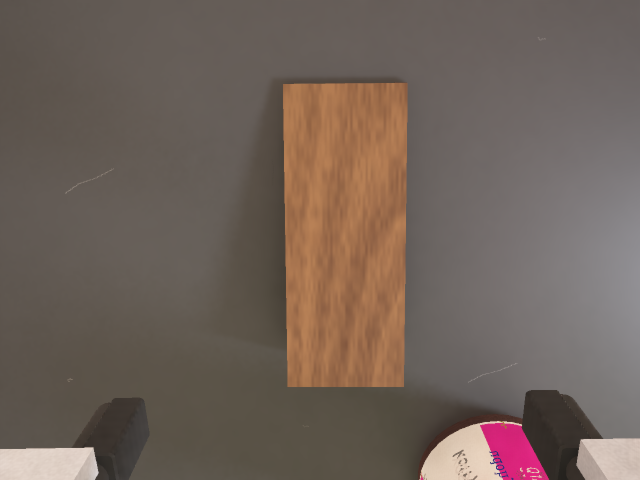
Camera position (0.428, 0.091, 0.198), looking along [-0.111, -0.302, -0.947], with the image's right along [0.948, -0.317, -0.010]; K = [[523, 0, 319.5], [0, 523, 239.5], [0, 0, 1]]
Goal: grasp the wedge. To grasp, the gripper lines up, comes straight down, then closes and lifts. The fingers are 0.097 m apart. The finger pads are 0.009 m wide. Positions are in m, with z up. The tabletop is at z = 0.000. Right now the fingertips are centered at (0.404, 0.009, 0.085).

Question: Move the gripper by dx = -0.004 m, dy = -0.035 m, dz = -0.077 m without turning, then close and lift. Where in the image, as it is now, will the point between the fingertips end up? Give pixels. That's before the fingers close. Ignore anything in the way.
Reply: (346, 366)

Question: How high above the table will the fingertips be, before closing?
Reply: 0.008 m

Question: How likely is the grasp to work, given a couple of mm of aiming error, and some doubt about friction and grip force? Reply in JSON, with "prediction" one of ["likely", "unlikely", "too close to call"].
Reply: {"prediction": "likely"}
